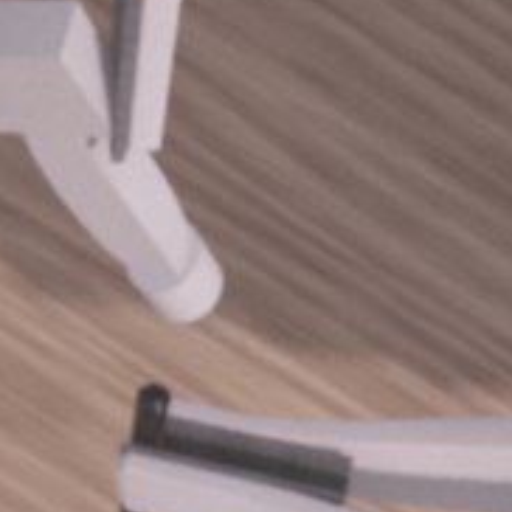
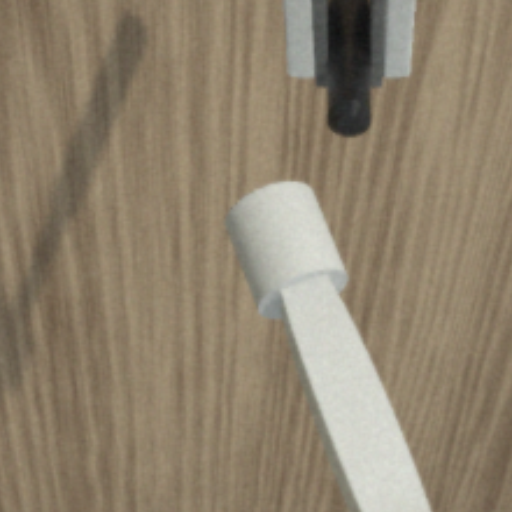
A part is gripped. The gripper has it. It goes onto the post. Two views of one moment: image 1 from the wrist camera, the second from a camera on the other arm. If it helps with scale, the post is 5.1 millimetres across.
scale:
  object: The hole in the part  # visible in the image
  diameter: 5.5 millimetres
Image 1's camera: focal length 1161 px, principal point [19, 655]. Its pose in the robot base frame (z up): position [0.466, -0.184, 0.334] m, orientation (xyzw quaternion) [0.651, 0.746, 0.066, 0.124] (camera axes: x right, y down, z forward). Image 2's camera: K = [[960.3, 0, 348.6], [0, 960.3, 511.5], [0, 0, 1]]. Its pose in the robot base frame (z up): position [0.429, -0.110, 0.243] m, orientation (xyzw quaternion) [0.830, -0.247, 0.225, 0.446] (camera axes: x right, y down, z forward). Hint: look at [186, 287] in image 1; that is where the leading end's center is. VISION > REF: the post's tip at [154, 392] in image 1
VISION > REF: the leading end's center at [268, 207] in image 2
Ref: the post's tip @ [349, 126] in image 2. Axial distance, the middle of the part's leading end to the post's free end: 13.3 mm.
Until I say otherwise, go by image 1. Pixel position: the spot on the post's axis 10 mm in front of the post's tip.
[162, 350]
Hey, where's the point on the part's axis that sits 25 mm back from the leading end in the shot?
[123, 201]
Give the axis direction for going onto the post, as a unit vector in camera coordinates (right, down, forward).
[0.00, 0.37, 0.93]
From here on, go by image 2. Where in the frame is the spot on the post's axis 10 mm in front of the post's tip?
[349, 188]
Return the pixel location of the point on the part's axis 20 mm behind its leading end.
[336, 377]
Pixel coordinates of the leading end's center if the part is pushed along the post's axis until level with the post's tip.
[273, 123]
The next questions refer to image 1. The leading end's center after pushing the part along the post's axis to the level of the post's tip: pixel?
[175, 348]
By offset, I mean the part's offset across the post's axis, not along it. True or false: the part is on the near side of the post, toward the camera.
False
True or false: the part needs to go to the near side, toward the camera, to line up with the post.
True
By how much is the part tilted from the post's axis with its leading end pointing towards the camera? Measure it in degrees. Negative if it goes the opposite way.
-19
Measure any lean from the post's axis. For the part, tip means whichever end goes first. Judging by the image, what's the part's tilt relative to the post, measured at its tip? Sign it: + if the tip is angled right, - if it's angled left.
22°
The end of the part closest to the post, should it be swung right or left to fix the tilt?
It should be swung left.
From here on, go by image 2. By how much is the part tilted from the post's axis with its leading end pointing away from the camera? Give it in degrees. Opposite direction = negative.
-19
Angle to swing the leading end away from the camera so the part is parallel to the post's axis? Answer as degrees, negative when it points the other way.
19
